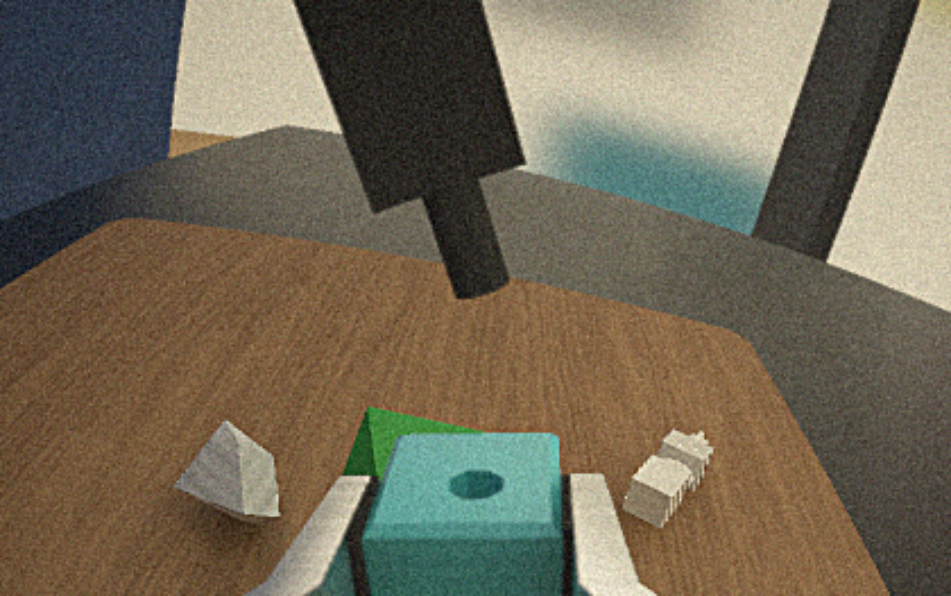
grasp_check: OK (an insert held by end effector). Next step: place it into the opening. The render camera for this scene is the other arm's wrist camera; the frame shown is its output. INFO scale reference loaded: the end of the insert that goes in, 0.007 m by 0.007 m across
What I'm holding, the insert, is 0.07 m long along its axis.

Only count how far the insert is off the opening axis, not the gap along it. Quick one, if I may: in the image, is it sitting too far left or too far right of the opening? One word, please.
right

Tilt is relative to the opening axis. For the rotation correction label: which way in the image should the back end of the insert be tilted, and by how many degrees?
Right, 15°

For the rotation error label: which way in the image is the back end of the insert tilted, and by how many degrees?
Left, 15°

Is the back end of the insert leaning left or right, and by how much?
Left, 15°

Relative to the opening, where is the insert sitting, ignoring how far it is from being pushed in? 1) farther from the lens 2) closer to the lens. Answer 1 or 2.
1
